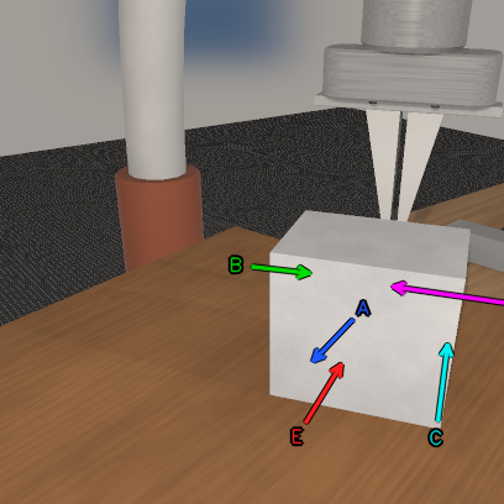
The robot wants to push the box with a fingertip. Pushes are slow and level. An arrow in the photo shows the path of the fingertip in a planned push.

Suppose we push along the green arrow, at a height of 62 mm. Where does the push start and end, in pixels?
From [252, 266] to [308, 273]

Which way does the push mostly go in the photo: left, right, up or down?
right

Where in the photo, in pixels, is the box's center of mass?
[368, 312]

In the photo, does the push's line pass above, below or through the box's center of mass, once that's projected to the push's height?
Through it

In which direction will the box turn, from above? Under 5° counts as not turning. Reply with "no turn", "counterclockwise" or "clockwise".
no turn
